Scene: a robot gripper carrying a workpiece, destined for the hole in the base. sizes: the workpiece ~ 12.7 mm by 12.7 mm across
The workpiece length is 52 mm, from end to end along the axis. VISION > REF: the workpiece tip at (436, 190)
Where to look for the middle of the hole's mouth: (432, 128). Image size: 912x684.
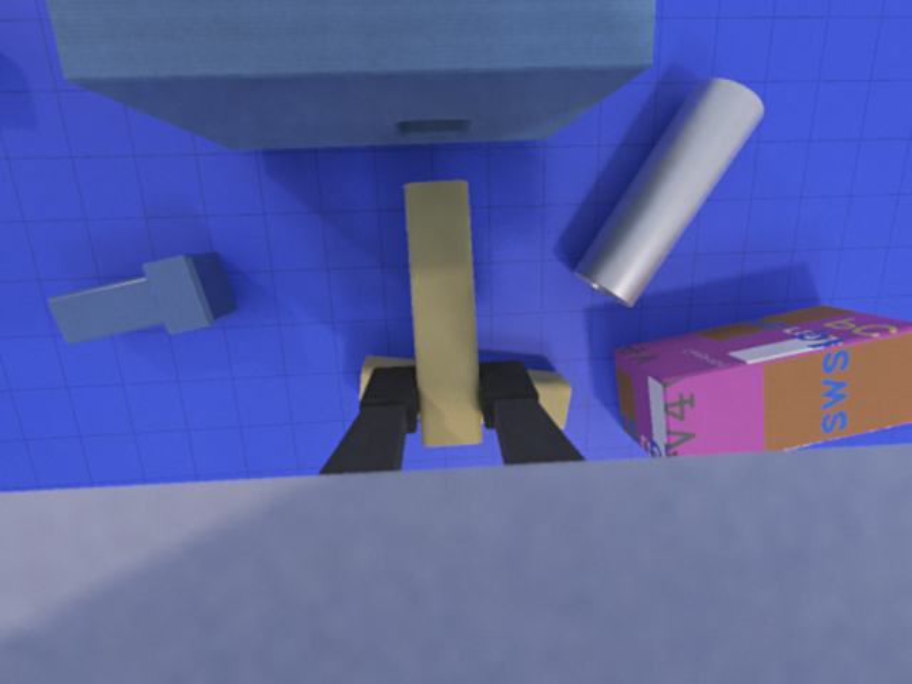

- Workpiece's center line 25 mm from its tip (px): (444, 310)
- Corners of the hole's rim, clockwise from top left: (396, 122), (469, 119), (463, 134), (400, 136)
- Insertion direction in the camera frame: [-0.04, -0.97, -0.25]
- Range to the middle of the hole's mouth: 9.9 cm
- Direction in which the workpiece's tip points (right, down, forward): [-0.06, -1.00, -0.06]
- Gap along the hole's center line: 11.4 mm
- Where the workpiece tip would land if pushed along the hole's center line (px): (433, 131)
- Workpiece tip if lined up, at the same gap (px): (435, 189)

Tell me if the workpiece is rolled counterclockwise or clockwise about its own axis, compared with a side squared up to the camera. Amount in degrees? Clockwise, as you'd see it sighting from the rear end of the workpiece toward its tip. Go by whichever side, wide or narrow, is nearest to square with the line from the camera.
0 degrees

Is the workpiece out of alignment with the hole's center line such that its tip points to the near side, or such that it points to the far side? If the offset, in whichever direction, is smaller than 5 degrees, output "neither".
Far side

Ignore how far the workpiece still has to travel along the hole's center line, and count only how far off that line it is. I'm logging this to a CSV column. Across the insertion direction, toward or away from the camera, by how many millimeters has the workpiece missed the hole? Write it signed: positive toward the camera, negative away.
-2.6
